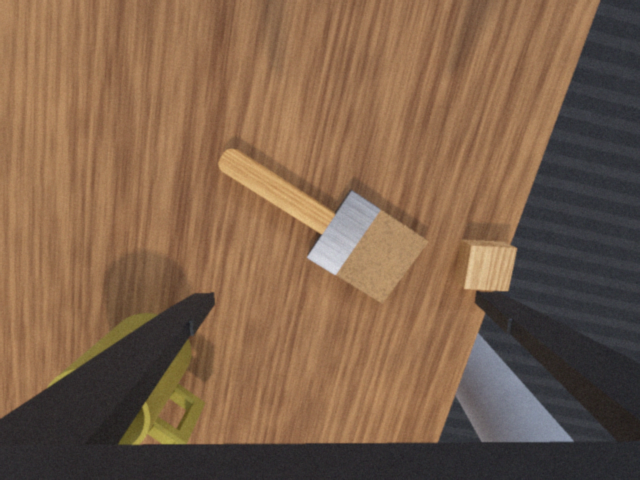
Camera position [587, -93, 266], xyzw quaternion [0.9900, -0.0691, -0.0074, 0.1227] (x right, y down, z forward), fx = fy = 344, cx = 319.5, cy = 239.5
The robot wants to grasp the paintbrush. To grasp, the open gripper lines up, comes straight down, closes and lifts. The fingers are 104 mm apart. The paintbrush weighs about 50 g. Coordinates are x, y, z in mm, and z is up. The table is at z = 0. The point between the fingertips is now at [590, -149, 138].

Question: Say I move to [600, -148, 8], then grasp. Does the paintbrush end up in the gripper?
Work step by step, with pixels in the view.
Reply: Open fingertips: [277, 225] and [413, 224]
Their height above the table: 8 mm
Way in: clear.
The fingers overlap it by 5 mm from their tips.
Width at the pads: 74 mm
Once gripped, the pads press on it about 30° from head-on.
Weight: about 50 g
Center of mass: [337, 229], 12 mm horizontally from the middle of where it's gripped
The pads can hold that.
Answer: Yes

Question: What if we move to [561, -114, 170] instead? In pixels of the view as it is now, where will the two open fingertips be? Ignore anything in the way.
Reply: [55, 245] and [418, 243]

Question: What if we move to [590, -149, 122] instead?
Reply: [225, 283] and [459, 282]

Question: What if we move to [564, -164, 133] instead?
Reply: [165, 334] and [410, 332]
